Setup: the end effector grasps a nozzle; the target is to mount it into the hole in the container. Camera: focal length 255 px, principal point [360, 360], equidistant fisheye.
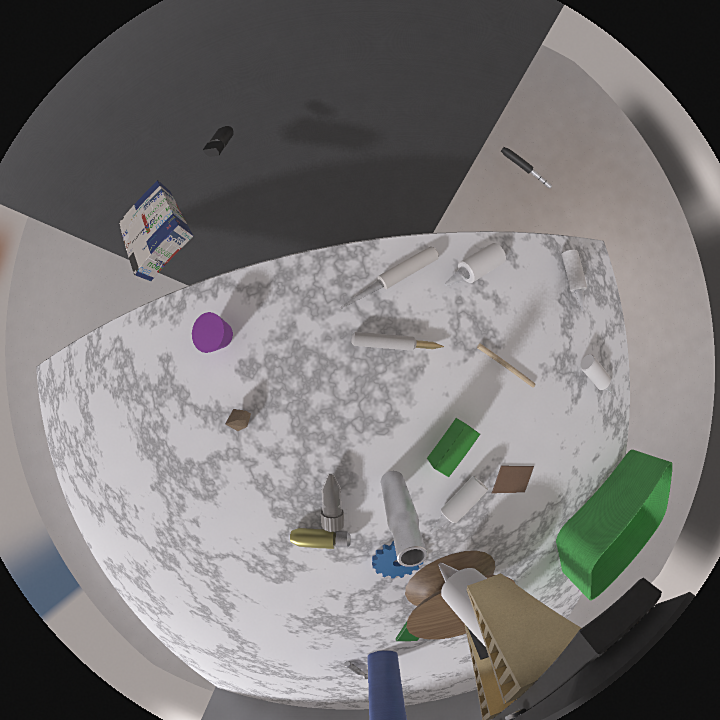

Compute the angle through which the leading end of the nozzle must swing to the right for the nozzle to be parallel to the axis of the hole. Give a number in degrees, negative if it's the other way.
12
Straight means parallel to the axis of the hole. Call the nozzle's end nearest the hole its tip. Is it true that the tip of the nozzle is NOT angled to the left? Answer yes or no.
no
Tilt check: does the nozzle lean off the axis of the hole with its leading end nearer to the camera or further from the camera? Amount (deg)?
Further, 10 degrees
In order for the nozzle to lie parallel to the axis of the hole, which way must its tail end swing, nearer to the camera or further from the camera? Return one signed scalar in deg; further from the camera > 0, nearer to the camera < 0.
10
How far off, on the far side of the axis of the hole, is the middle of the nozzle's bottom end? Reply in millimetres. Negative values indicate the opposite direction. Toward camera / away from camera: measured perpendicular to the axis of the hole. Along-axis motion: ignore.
8.9
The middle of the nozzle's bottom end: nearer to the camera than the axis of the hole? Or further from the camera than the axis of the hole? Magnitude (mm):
Further, 8.9 mm
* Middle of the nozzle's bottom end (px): [440, 564]
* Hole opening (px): [412, 557]
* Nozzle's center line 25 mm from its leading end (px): [464, 588]
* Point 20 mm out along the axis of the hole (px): [420, 584]
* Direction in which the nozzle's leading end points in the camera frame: [-0.15, 0.23, 0.96]
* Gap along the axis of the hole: 3.7 mm
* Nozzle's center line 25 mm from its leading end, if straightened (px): [454, 598]
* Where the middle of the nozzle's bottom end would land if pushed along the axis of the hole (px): [438, 559]
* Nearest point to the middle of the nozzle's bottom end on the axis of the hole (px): [414, 561]
